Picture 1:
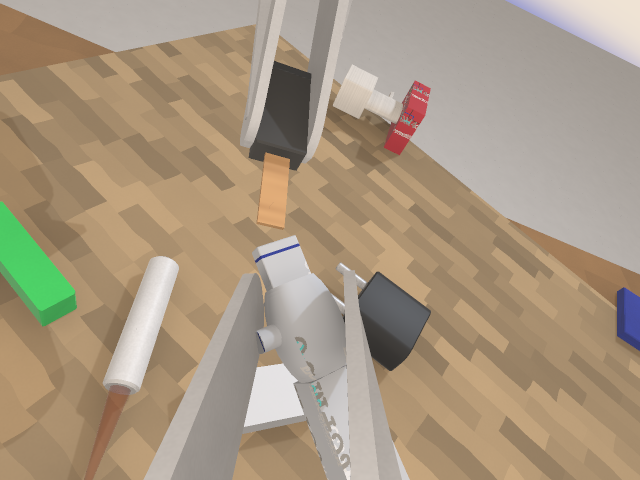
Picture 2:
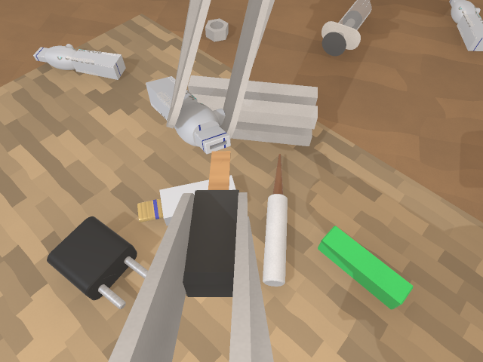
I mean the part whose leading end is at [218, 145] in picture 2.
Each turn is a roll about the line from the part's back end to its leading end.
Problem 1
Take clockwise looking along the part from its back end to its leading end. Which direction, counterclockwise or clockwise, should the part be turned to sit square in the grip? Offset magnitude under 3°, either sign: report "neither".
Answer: counterclockwise

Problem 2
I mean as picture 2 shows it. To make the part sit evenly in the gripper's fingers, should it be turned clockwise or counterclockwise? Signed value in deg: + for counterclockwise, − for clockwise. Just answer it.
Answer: -29

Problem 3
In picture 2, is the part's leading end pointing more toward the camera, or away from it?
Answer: toward

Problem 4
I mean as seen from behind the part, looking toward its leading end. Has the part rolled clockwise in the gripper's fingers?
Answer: yes
